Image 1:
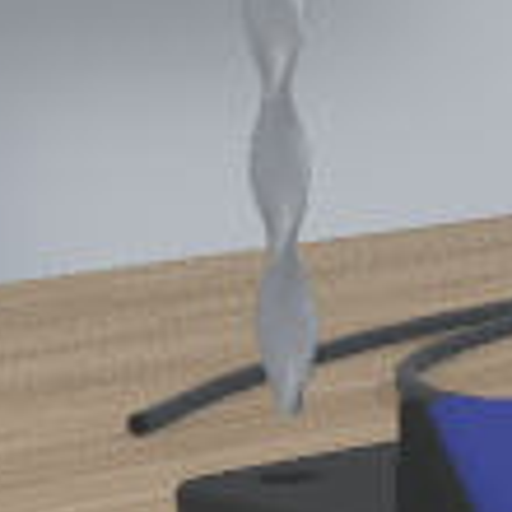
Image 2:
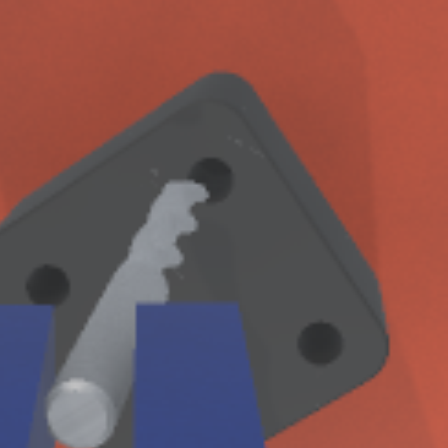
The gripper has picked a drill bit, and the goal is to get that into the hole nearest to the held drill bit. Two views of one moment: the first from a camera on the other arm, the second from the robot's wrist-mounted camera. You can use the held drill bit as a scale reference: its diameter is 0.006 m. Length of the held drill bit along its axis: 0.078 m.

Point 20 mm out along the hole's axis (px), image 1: [277, 267]
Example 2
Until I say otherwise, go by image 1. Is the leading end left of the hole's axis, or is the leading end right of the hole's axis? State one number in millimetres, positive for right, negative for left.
0
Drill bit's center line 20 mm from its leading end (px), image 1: [280, 200]
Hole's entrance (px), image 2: [210, 180]
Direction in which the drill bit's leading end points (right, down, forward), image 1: [0.04, 1.00, -0.02]
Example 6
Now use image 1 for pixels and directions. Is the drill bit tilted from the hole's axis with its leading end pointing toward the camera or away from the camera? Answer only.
Away
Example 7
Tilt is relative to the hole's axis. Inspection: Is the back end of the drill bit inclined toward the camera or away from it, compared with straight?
The back end is inclined 2° toward the camera.
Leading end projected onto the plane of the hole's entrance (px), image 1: [292, 482]
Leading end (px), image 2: [186, 191]
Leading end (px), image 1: [288, 411]
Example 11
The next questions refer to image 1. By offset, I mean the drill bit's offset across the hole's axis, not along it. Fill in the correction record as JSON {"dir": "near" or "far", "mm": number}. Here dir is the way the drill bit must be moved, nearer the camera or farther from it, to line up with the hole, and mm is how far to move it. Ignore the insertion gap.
{"dir": "far", "mm": 3}
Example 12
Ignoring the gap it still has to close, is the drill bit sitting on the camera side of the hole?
Yes
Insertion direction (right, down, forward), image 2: [0.12, -0.31, 0.94]
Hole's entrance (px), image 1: [289, 477]
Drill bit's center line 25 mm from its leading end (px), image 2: [162, 241]
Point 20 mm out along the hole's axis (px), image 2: [199, 213]
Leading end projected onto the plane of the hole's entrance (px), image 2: [190, 181]
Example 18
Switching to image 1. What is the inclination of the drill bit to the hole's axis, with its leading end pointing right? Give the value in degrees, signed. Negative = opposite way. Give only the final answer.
-1
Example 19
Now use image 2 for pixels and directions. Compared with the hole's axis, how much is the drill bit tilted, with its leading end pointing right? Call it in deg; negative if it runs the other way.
2
